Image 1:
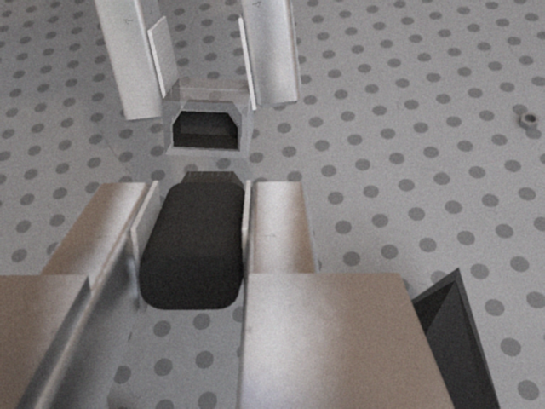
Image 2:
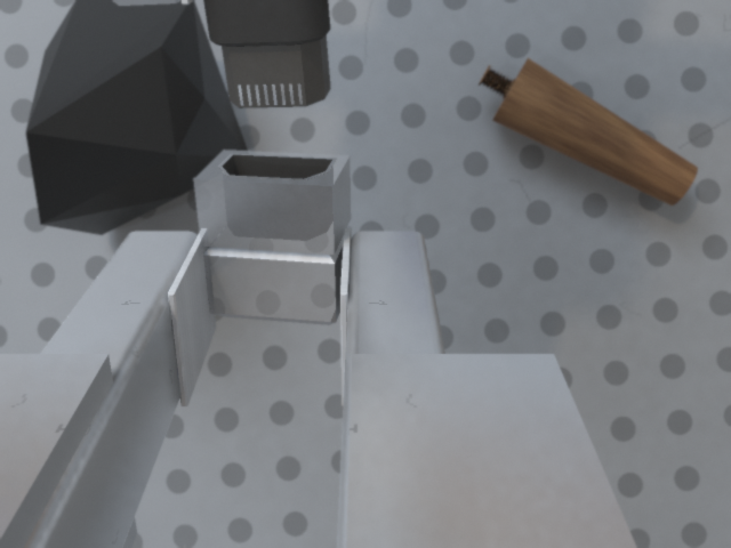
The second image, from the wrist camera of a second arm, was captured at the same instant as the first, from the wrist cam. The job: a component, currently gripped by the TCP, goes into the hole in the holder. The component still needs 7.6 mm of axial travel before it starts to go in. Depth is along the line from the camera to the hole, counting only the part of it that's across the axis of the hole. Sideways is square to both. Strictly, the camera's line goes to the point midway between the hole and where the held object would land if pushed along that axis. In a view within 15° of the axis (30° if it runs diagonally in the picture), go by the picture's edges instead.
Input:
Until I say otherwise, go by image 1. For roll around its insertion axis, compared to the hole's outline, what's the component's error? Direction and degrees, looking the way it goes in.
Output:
Counterclockwise 1.9°

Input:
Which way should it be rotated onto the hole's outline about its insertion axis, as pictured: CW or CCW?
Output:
CW

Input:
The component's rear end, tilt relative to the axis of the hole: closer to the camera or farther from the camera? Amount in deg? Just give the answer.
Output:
Closer, 3.6 degrees

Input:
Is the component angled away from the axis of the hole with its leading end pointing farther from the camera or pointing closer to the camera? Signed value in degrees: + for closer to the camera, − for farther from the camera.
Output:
-3.6

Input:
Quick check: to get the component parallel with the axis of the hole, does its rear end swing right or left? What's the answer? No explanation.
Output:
Left

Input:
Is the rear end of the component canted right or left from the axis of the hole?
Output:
Right

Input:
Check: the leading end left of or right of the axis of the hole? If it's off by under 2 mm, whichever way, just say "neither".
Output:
Right

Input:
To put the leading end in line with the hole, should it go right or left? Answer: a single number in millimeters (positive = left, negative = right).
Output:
+6.8

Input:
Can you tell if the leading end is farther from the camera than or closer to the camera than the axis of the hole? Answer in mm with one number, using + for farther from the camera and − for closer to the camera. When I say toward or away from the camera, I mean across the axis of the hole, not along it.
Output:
+11.5

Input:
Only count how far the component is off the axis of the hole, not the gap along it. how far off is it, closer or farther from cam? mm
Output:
farther, 11.5 mm
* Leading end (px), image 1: [211, 188]
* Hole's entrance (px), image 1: [205, 130]
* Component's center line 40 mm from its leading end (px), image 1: [193, 265]
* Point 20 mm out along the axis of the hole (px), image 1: [192, 159]
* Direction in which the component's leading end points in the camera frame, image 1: [-0.01, -0.40, 0.91]
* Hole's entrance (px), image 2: [274, 166]
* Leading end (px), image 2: [278, 99]
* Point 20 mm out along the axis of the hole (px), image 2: [266, 40]
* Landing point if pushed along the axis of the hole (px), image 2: [280, 142]
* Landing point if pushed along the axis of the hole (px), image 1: [215, 176]

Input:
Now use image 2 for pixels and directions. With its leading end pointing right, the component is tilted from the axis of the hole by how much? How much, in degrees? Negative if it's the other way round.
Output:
+3.5

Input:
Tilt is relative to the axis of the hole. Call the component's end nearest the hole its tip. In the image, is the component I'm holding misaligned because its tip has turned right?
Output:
Yes
